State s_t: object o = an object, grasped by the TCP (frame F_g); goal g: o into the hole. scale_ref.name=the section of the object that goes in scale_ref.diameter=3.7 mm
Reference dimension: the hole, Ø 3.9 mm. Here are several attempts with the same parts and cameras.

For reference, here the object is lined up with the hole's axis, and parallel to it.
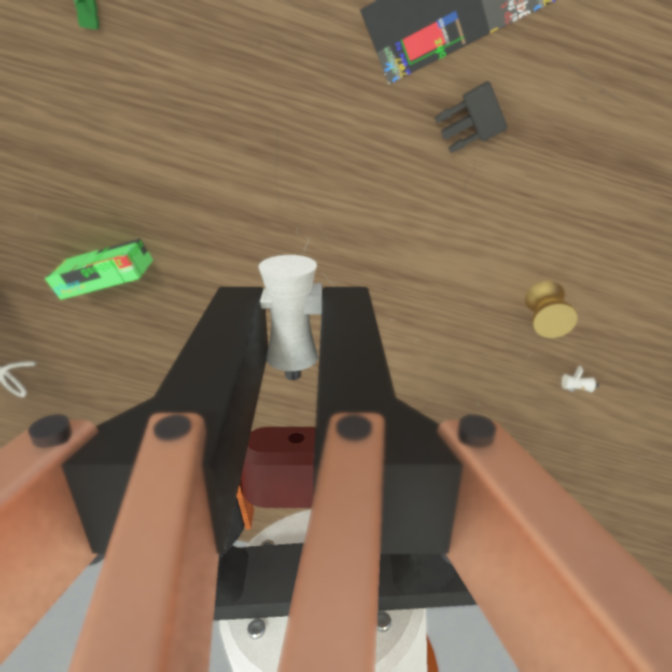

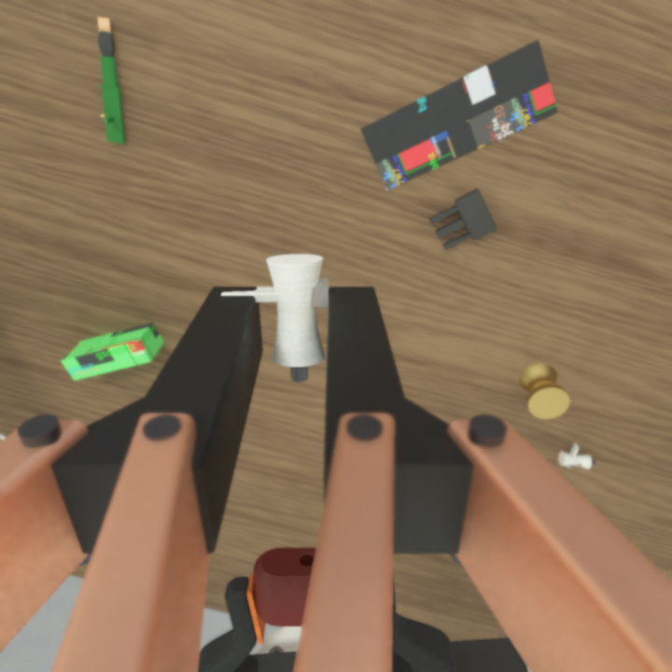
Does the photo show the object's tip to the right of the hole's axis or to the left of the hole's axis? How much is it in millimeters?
Left, 0.3 mm

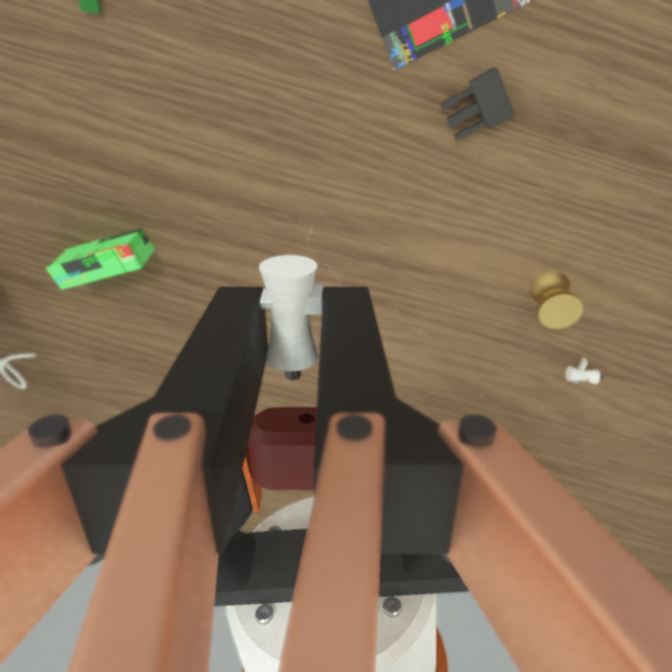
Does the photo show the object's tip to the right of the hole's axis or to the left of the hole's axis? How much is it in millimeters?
Left, 2.6 mm

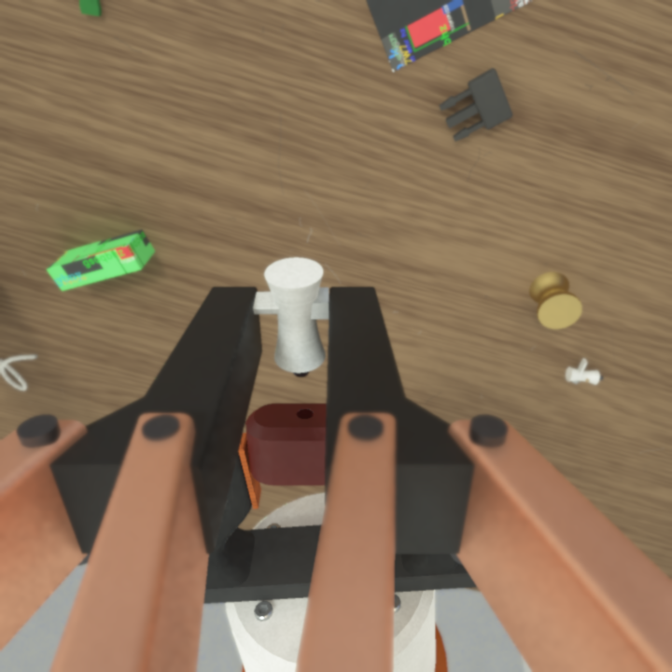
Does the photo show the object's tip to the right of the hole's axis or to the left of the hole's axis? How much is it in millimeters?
Left, 0.5 mm

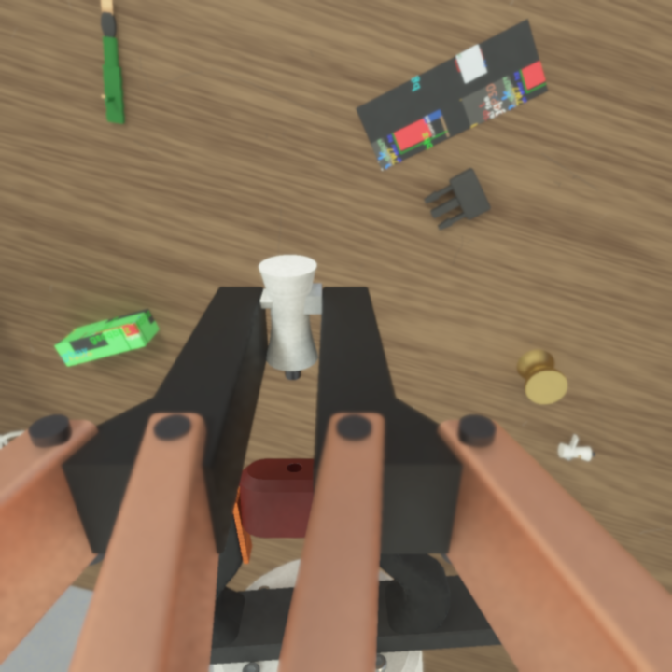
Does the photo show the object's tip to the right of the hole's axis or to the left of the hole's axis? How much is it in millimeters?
Right, 0.3 mm

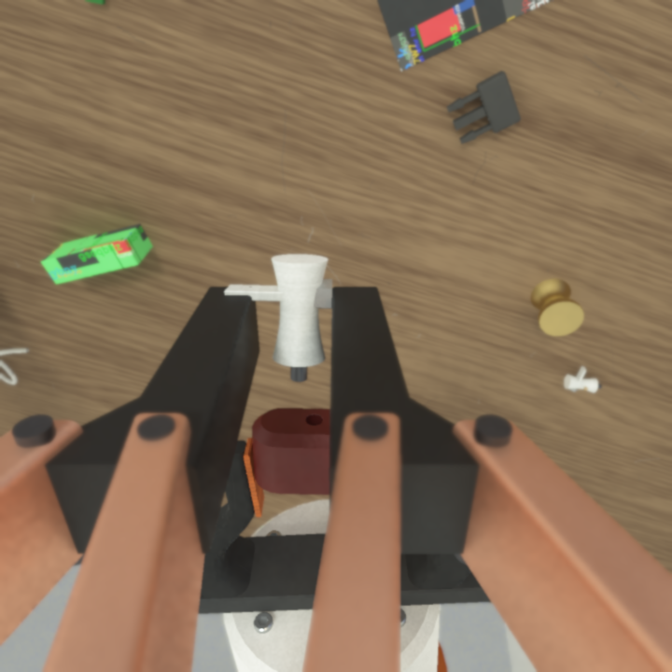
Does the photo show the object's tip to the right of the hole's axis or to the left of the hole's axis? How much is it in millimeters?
Left, 3.4 mm

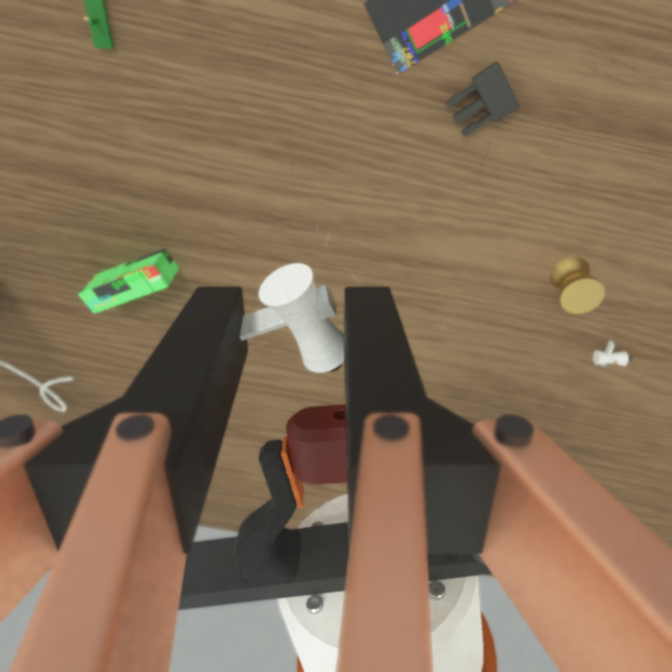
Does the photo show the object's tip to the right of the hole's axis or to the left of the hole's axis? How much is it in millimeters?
Left, 0.3 mm

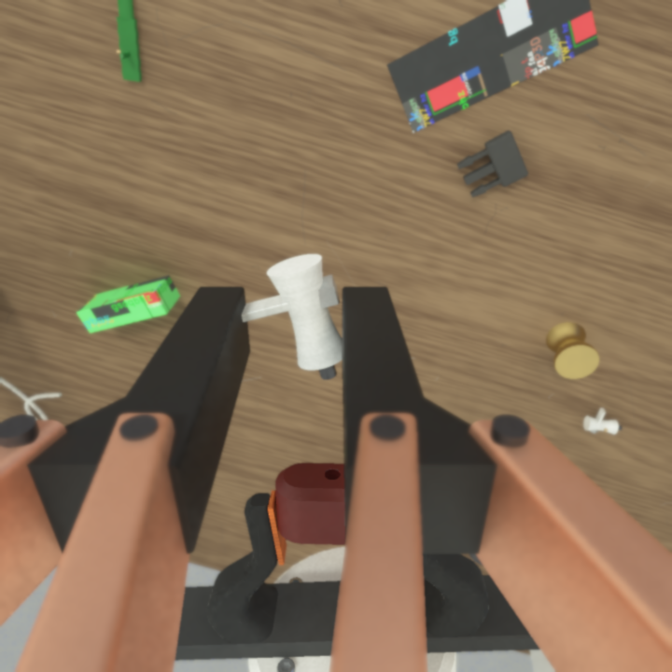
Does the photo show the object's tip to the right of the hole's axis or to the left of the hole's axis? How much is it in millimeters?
Left, 0.7 mm
